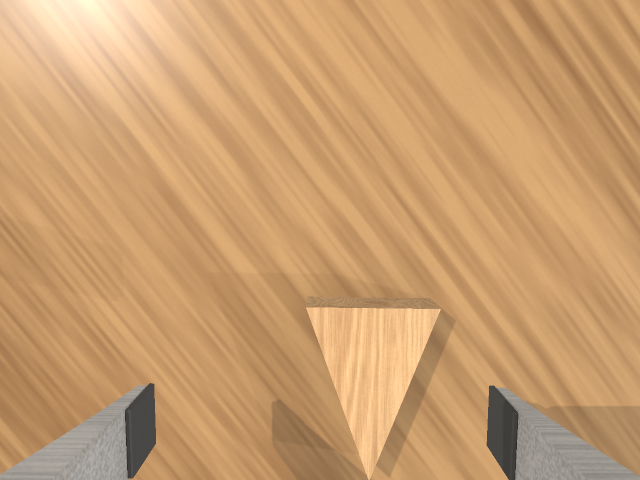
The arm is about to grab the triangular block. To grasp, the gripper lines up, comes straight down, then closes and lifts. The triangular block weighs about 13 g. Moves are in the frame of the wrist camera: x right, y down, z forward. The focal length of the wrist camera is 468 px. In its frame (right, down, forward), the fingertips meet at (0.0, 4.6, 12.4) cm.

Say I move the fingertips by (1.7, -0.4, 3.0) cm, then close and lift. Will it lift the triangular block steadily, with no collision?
No

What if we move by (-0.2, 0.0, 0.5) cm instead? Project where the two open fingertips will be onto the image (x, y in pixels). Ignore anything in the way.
(156, 406) and (474, 408)

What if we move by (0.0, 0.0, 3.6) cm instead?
(191, 374) and (448, 375)

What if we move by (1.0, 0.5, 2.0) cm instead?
(211, 405) and (496, 407)

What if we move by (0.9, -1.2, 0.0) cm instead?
(190, 368) and (522, 370)

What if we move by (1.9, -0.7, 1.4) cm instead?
(235, 373) and (533, 375)
